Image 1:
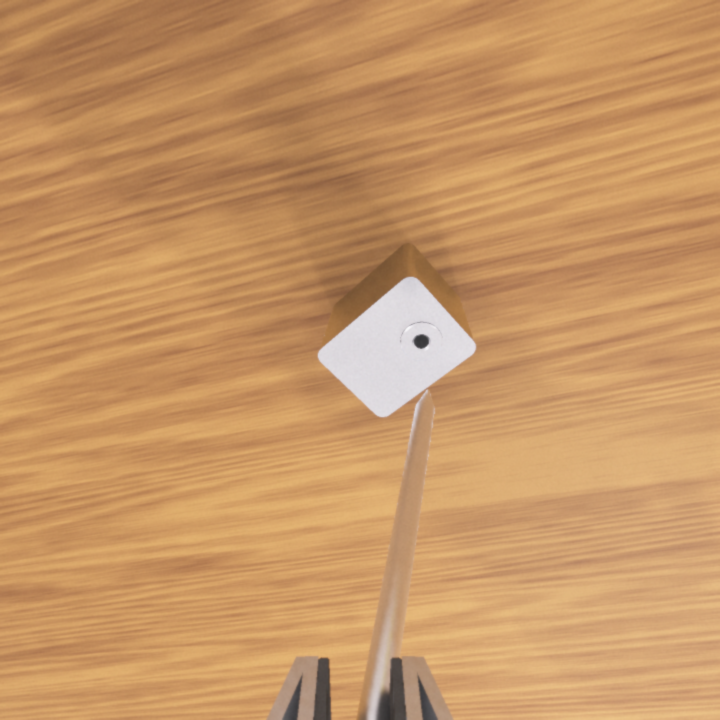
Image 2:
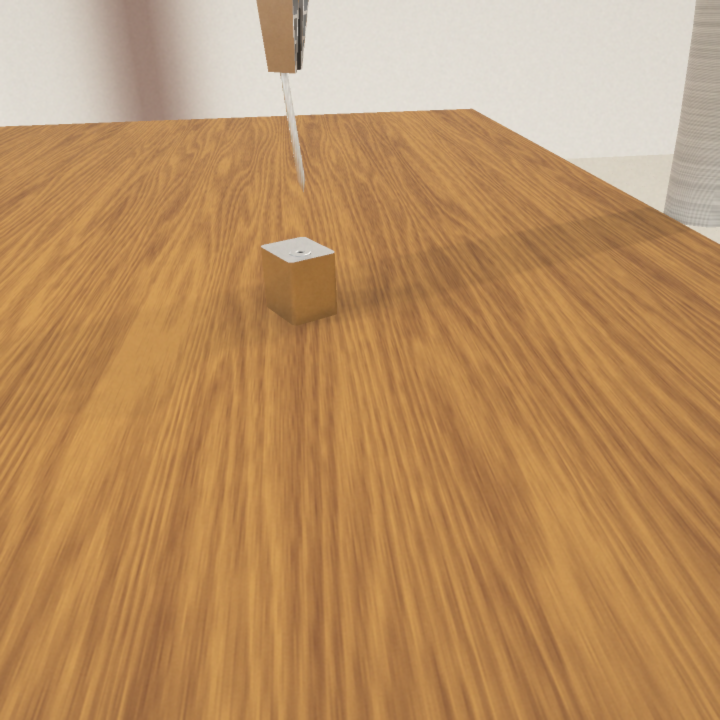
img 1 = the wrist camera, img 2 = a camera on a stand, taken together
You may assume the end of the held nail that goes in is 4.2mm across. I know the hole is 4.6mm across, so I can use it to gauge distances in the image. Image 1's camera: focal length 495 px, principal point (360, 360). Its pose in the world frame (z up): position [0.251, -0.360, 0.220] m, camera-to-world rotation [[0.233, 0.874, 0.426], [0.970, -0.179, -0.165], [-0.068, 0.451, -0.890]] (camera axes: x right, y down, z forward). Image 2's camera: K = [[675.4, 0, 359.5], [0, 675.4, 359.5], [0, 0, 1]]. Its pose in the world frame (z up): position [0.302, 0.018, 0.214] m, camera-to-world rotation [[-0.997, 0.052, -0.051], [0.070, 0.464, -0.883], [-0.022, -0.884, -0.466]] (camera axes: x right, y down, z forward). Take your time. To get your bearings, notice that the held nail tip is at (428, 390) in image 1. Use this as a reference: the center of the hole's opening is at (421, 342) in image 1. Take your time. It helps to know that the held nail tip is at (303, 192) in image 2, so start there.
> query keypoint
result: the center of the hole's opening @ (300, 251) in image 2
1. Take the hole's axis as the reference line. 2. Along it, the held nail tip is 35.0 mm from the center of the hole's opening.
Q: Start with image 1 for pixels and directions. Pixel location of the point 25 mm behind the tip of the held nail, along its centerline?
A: (414, 471)
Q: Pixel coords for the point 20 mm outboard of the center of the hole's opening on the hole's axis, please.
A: (424, 375)
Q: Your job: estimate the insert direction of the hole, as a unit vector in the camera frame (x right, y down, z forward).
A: [0.07, -0.45, 0.89]
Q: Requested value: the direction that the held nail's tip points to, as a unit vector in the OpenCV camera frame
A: [0.21, -0.57, 0.80]
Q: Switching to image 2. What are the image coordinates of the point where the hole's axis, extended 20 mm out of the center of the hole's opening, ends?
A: (298, 218)
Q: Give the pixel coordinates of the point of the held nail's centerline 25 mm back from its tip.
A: (295, 146)
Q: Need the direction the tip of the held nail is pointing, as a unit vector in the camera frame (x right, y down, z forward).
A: [0.14, 0.94, 0.31]
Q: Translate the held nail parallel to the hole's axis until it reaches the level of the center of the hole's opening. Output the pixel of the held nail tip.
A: (307, 251)
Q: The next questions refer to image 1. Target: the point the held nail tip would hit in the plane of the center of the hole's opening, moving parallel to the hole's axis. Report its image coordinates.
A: (421, 329)
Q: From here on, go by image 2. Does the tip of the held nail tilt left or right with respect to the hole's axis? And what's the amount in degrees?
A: right, 6°
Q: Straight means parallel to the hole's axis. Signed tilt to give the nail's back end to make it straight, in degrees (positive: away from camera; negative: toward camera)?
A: -10°
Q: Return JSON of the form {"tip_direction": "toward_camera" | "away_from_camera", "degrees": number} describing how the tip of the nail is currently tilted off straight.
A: {"tip_direction": "toward_camera", "degrees": 10}
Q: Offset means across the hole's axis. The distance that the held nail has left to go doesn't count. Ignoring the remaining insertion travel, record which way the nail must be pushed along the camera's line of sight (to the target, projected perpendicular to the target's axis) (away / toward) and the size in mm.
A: Away, 0.9 mm
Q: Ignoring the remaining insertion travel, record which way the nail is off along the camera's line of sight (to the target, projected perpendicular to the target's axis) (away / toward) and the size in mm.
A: Toward, 0.9 mm
